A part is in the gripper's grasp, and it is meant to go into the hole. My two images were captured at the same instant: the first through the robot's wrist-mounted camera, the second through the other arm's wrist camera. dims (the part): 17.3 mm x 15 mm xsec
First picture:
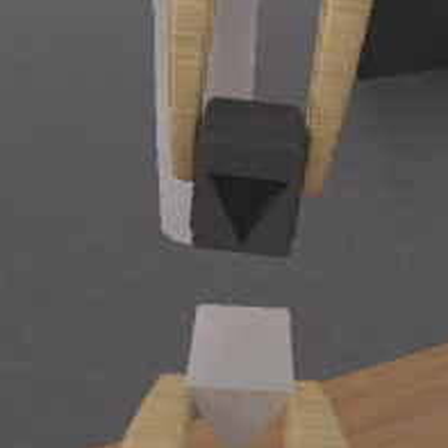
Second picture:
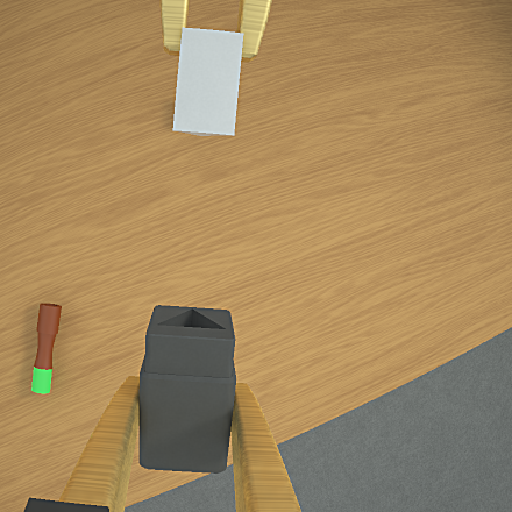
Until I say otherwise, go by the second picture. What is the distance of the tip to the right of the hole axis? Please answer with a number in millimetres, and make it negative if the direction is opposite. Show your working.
Tip at [202, 133], hole at [191, 320]
Gap along the axis ≈ 55.3 mm
Pushed straight in, it lands at [188, 312]
Its miss has a component of 3.3 px left
Scale that way ≈ 3.24 px/mm
Offset = 3.3 / 3.24 = 1.0 mm
Answer: -1.0
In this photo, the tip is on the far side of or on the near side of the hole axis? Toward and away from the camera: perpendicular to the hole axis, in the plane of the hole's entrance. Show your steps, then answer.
The second picture: tip at [202, 133], hole at [191, 320]
The first picture: tip at [242, 330], hole at [246, 200]
Let g be the gap along the axis, d the offset away from the second picture's camera, and s the offset to the right in the second picture
s ≈ -1.0 mm
In the second picture it looks 54.9 mm out along the axis: 0.95 g + 0.32 d = 54.9
In the first picture it looks 24.8 mm out along the axis: 0.31 g + 0.95 d - 0.05 s = 24.8
Solving: g = 55.1 mm, d = 8.1 mm
Answer: far side
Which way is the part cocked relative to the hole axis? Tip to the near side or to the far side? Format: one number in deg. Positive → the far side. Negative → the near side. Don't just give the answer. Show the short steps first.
If it were straight, the part would be seen about 94° from end-on
It's seen about 94° from end-on
Its rear end leans 94 - 94 = 0°
Answer: 0
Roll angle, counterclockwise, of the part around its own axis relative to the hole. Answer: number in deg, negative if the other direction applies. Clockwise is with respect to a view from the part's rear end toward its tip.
4
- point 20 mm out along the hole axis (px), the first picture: [244, 228]
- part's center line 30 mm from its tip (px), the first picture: [238, 412]
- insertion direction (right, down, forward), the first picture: [-0.02, -0.45, 0.89]
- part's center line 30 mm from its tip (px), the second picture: [211, 38]
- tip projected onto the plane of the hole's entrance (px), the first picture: [247, 230]
